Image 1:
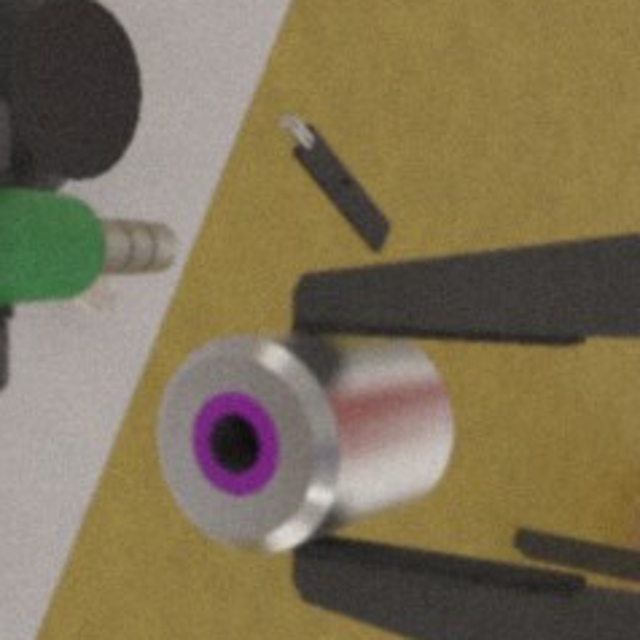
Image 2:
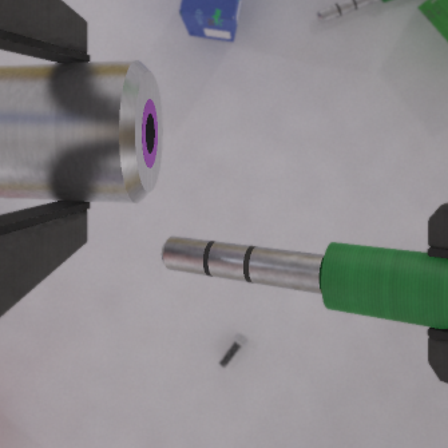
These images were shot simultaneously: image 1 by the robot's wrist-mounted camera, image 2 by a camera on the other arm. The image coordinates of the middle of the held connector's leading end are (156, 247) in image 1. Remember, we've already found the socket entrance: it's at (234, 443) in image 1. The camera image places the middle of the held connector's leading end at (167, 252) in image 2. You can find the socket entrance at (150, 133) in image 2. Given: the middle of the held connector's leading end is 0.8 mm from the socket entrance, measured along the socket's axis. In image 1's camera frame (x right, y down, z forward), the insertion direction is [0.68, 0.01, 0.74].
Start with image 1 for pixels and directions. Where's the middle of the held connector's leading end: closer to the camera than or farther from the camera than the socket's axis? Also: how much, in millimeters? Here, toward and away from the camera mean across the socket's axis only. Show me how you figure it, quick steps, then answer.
Image 1: tip at (156, 247), socket at (234, 443)
Image 2: tip at (167, 252), socket at (150, 133)
Let g be the gap along the axis, d the offset away from image 1's camera, and s the offset downward in image 1
s ≈ -24.0 mm
In image 1 it looks 3.8 mm out along the axis: 0.57 g + 0.82 d + 0.12 s = 3.8
In image 2 it looks 3.3 mm out along the axis: 0.97 g + 0.23 d - 0.03 s = 3.3
Solving: g = 0.9 mm, d = 7.5 mm
So: farther, 7.5 mm

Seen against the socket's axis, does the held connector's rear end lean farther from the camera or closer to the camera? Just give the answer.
closer

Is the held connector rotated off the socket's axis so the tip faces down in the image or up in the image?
up
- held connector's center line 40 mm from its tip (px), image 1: (14, 246)
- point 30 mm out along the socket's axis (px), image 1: (65, 479)
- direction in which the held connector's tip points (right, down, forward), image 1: [0.42, 0.02, 0.91]
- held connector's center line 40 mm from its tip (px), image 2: (399, 285)
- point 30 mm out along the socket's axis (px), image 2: (335, 133)
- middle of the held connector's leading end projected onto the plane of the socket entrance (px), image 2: (162, 251)
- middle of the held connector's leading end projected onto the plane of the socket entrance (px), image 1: (160, 247)
